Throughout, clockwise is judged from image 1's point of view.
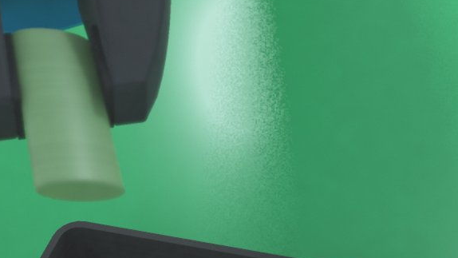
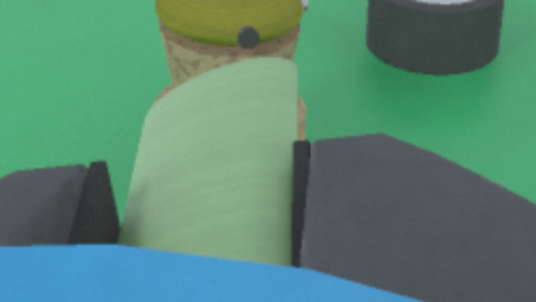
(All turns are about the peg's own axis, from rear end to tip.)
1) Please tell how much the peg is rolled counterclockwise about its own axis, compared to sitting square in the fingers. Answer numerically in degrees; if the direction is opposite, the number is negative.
-17

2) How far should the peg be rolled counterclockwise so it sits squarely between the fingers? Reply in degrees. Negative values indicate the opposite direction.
17
